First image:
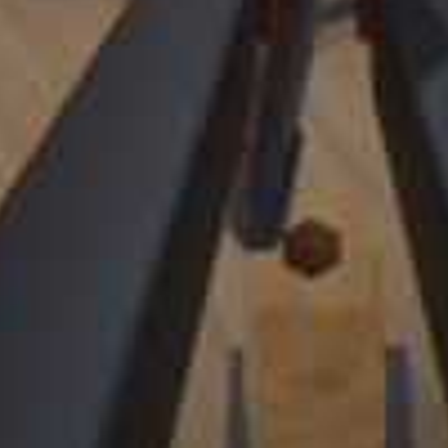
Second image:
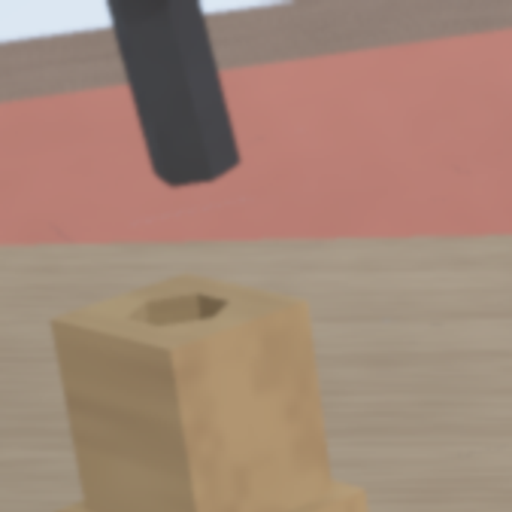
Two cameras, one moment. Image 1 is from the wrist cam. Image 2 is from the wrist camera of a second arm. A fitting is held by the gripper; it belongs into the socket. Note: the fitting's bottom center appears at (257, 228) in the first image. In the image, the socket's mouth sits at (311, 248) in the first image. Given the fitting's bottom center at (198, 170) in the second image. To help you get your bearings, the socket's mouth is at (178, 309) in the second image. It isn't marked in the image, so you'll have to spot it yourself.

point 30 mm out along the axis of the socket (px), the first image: (305, 107)
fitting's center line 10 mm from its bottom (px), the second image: (166, 52)
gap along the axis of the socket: 9.7 mm
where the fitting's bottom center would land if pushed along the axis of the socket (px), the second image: (215, 284)
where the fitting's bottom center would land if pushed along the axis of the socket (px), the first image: (260, 270)

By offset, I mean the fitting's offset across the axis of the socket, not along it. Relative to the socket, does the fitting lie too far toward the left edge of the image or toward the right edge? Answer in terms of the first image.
It lies too far toward the left edge.

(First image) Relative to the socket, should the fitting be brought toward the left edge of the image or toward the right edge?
It should be brought toward the right edge.

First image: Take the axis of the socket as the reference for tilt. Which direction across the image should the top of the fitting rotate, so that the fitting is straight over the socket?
Left

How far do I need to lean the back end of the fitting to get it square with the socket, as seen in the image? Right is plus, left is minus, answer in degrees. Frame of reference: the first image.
-8.3°

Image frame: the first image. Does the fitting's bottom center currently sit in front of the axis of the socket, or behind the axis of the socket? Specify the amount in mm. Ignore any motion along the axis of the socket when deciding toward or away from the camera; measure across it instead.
2.4 mm in front

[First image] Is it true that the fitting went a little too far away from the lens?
No

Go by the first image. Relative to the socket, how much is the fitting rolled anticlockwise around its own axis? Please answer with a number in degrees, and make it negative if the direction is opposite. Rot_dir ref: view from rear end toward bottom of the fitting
-20.1

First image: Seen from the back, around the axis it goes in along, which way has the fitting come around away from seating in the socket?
Clockwise

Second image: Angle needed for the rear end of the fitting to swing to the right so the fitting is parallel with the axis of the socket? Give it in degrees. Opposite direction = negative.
6.4

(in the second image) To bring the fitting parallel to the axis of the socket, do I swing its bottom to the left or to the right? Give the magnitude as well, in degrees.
6.4 degrees left
